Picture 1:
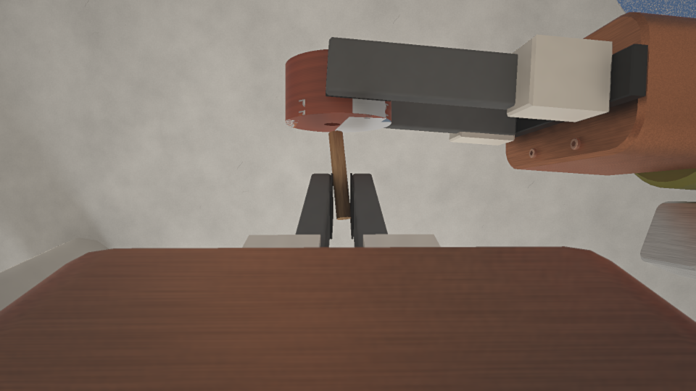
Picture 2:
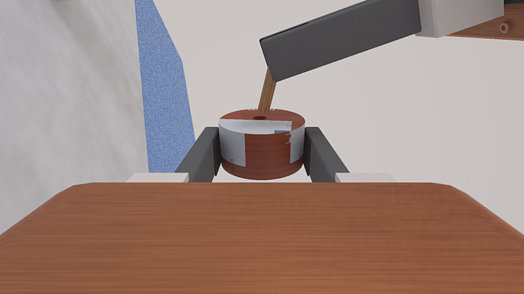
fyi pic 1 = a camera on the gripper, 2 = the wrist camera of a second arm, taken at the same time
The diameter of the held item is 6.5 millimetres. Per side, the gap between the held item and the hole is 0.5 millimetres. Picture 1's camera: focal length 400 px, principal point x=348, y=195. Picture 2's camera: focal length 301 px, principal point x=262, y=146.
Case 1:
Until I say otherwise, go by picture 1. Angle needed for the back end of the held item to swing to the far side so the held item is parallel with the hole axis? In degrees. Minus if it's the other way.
13.4
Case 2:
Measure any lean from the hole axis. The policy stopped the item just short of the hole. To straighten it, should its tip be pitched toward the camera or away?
Its tip should be pitched toward the camera.
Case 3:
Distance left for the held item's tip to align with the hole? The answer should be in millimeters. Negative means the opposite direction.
1.5
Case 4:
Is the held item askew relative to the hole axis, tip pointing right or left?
left
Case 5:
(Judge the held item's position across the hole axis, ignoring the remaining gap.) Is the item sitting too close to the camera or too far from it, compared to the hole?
Too close
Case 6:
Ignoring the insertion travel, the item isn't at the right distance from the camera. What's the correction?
Move it farther from the camera.
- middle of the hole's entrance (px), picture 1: x=332, y=124
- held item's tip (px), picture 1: x=335, y=133
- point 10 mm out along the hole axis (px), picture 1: x=332, y=146
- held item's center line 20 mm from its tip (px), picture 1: x=339, y=175
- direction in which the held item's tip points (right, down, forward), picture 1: [-0.10, -0.97, 0.23]
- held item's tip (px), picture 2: x=263, y=111
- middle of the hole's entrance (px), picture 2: x=259, y=117
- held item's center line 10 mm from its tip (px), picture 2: x=267, y=94
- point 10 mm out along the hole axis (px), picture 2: x=259, y=100
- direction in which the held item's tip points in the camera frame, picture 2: [-0.23, 0.87, 0.44]
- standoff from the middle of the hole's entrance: 4.4 mm
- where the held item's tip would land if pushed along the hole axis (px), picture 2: x=263, y=118
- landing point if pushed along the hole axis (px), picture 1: x=335, y=123
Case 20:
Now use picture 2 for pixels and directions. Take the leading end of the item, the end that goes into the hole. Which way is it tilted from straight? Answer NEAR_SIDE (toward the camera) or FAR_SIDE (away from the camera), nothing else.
FAR_SIDE
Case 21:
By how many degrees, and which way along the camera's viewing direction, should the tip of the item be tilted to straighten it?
4.7° toward the camera
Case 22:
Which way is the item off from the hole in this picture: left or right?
right
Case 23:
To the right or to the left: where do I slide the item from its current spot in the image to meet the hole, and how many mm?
To the left, 1.9 mm
